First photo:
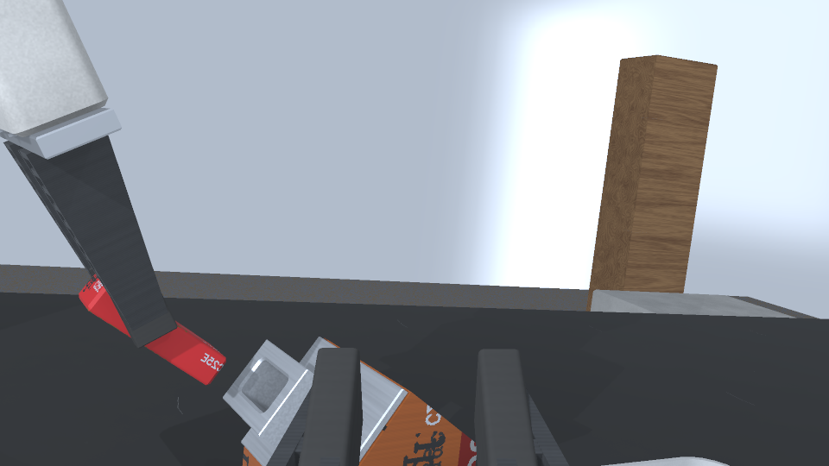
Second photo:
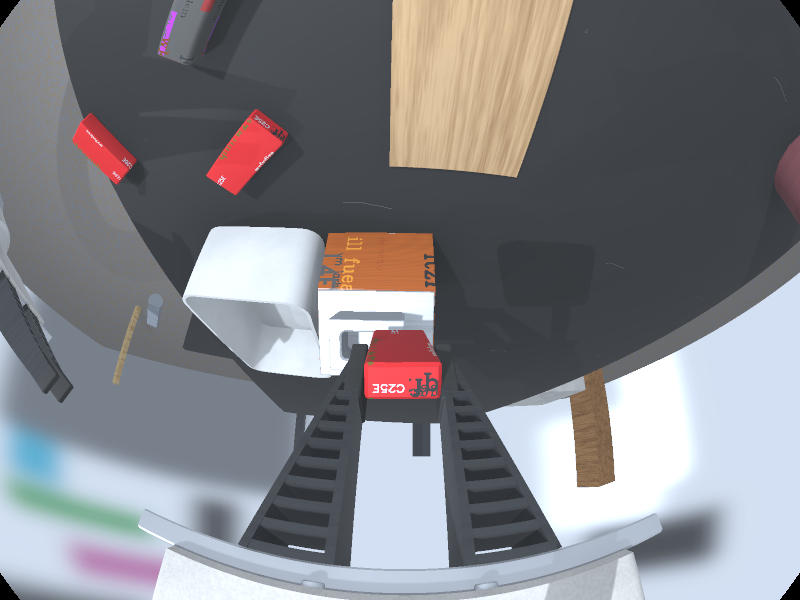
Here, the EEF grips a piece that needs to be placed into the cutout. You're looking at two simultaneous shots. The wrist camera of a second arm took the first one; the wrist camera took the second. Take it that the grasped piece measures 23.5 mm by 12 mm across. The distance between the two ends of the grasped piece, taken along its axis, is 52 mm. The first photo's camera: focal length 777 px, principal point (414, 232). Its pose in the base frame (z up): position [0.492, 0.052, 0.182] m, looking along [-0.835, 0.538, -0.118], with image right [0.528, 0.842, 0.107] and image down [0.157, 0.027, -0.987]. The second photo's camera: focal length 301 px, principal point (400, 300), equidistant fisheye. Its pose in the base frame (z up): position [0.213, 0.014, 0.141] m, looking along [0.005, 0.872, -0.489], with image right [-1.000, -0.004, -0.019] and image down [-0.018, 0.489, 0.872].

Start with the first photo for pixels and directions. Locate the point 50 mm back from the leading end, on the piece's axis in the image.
(97, 291)

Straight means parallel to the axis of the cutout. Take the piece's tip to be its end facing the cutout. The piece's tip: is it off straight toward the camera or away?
Toward, by 2°.

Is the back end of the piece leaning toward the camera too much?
No

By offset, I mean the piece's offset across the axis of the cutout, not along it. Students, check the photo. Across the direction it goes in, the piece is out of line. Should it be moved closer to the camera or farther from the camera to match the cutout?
Closer

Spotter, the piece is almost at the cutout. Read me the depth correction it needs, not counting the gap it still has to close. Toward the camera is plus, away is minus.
+17 mm

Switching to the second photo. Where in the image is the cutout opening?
(366, 346)

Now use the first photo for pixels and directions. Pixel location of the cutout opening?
(262, 384)

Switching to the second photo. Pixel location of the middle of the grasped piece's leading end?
(398, 342)

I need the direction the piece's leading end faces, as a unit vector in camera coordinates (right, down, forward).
[-0.03, -0.09, 1.00]

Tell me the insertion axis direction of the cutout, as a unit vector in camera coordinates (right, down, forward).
[0.01, -0.11, 0.99]

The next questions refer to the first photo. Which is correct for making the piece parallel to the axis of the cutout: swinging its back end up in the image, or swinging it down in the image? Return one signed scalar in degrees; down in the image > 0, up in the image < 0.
-1

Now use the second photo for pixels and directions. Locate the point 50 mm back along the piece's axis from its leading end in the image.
(402, 379)

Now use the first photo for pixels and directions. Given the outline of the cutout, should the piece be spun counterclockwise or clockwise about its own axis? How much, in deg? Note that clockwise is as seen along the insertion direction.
clockwise, 1 degree

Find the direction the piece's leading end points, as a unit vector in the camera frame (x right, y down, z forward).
[0.65, 0.59, 0.48]

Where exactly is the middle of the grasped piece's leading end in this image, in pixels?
(209, 365)

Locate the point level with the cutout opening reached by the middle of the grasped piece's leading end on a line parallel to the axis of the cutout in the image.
(236, 383)

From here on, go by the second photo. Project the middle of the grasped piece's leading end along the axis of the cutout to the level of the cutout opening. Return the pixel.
(399, 335)

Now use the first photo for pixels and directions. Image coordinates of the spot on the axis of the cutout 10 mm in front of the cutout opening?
(242, 370)

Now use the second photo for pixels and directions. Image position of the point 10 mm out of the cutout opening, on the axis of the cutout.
(363, 351)

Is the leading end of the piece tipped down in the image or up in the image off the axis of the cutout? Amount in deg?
down, 1 degree

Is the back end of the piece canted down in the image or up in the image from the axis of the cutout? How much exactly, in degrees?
up, 1 degree
